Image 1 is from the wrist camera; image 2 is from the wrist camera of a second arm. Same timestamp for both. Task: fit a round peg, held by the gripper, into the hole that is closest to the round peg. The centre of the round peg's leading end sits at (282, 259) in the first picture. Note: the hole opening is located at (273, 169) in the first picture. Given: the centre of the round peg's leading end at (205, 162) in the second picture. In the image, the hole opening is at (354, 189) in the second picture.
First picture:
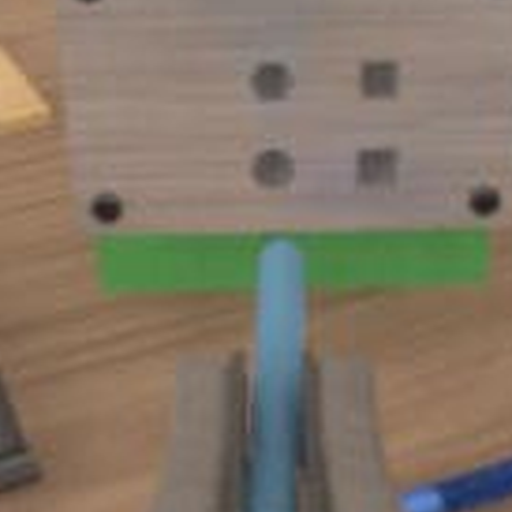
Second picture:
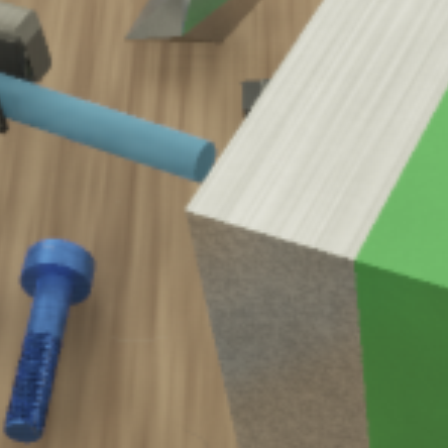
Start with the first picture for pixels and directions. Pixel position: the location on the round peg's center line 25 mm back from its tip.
(278, 361)

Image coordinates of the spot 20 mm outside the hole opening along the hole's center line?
(274, 234)

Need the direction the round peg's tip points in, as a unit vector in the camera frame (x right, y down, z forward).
[0.03, -0.45, 0.89]

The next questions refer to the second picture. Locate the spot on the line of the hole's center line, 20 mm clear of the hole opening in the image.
(229, 154)

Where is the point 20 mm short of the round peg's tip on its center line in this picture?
(88, 123)

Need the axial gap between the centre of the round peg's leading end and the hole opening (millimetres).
23.7

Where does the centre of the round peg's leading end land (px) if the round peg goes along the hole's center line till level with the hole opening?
(352, 204)

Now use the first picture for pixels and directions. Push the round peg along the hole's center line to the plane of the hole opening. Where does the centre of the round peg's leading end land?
(280, 180)

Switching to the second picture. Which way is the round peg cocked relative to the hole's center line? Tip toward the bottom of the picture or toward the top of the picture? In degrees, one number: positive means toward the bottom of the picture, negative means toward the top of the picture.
2

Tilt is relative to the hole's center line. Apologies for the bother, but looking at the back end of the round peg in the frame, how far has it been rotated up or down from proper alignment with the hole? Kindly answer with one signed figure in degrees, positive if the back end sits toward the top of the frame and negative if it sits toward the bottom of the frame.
+2°

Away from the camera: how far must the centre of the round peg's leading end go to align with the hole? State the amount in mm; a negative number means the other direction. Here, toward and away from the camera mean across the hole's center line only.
-0.9

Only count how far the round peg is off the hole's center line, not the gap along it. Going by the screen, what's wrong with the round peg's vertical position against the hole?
It's low

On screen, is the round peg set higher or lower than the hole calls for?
lower
